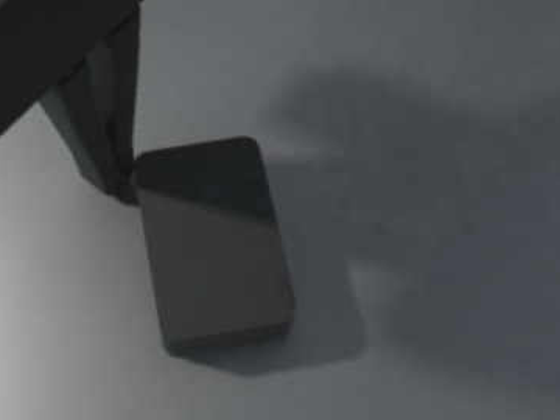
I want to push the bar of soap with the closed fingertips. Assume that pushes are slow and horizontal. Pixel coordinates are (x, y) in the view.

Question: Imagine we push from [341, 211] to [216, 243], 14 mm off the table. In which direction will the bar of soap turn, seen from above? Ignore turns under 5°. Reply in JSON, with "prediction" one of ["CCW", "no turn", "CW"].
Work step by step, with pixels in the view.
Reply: In the view, it goes mostly left.
The center of mass is at [211, 244].
The push's line passes through the center of mass.
Pushing left, through the center of mass, slides it with almost no turn.
Answer: {"prediction": "no turn"}
